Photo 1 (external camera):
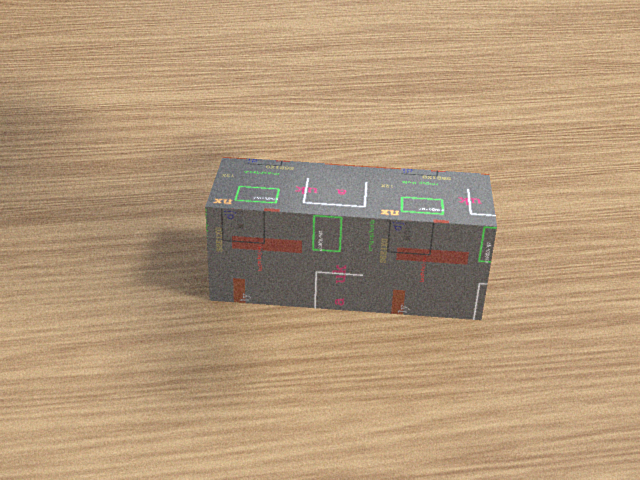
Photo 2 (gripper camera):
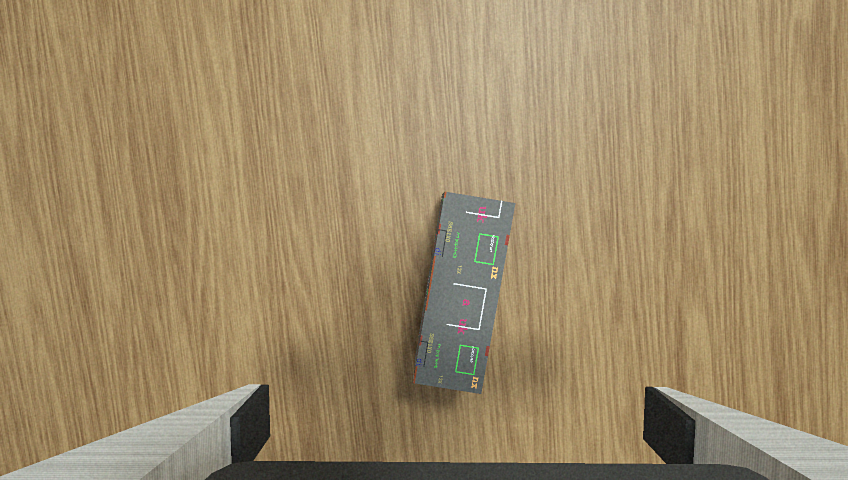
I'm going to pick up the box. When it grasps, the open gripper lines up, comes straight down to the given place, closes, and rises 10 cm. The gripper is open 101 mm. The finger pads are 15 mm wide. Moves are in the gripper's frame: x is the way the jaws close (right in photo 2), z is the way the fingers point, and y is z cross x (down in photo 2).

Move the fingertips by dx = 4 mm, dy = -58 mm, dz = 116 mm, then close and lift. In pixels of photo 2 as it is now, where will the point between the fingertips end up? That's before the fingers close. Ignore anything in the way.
(449, 201)

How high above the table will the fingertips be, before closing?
11 mm

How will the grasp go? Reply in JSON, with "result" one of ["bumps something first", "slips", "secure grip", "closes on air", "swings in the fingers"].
{"result": "secure grip"}

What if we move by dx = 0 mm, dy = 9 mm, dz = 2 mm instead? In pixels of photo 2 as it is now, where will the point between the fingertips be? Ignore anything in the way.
(455, 440)

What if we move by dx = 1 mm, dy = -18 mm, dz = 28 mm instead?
(455, 319)

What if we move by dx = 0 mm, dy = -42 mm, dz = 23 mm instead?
(452, 249)

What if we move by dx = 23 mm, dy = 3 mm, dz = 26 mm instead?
(519, 381)
